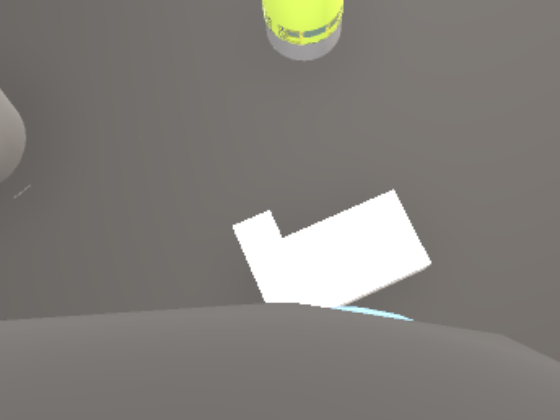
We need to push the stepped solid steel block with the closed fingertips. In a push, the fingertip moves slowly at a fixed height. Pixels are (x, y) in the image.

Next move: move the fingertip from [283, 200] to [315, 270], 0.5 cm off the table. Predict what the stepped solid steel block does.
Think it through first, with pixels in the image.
In the image, it goes mostly down.
The center of mass is at [316, 266]. Projected to the push's height, it's at [316, 272].
The push's line passes through the center of mass.
Pushing down, through the center of mass, slides it with almost no turn.
Answer: It slides along with almost no turn.
